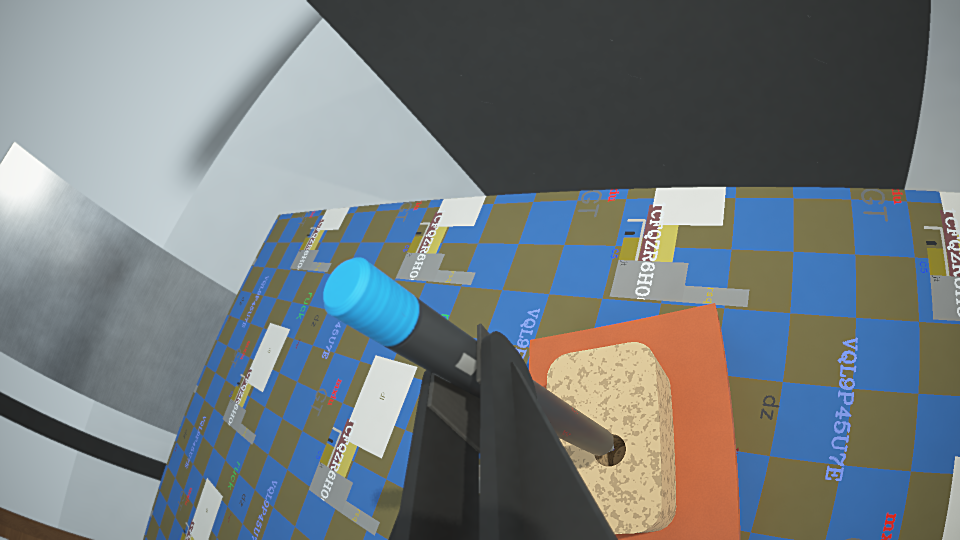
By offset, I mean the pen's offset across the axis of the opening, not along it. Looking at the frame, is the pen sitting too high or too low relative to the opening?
Too high
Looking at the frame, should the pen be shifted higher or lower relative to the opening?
Lower
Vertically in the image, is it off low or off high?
High
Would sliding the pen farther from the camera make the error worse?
No
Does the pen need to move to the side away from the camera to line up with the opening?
Yes
